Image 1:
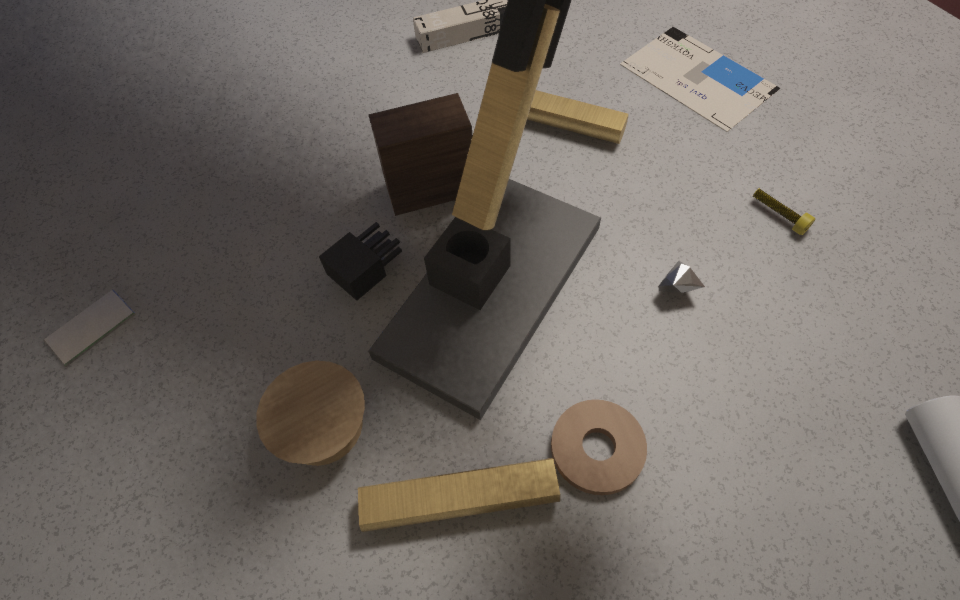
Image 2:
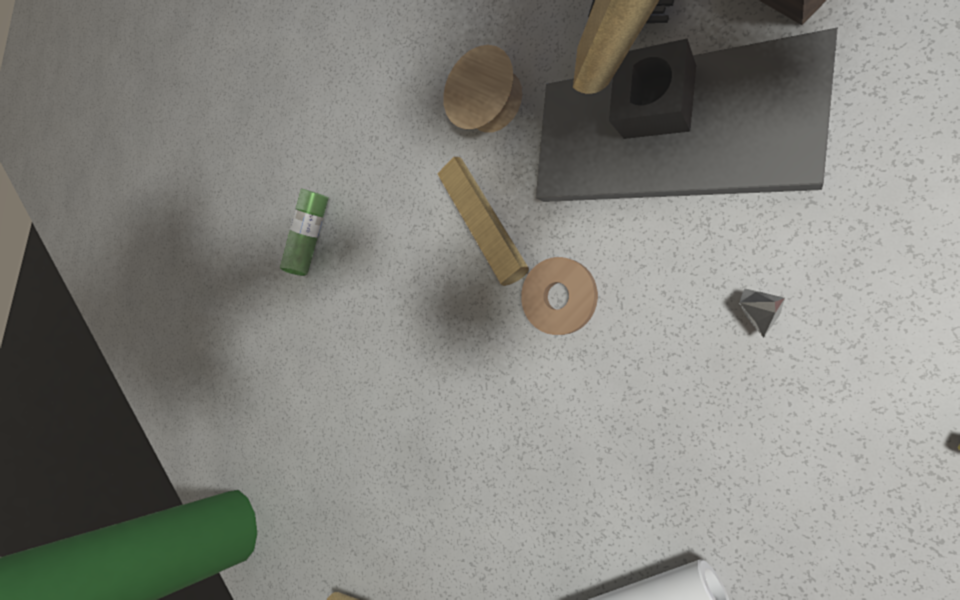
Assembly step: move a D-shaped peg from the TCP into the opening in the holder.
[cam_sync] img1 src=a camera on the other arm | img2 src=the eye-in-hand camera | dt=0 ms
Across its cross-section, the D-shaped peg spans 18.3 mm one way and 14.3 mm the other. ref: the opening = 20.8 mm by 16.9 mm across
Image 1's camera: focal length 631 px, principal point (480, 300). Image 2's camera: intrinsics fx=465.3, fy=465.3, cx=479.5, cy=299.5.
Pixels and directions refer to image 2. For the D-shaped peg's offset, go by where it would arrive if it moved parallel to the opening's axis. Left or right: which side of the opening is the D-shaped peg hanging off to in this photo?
left

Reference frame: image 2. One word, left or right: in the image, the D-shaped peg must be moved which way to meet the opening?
right

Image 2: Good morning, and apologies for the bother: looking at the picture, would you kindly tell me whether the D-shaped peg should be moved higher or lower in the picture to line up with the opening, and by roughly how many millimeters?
Higher, by 10.6 mm

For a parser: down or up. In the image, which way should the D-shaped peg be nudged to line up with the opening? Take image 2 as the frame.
up

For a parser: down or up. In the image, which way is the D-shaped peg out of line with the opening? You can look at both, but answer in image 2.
down

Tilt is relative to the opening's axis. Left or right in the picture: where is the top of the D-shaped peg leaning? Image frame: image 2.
Right
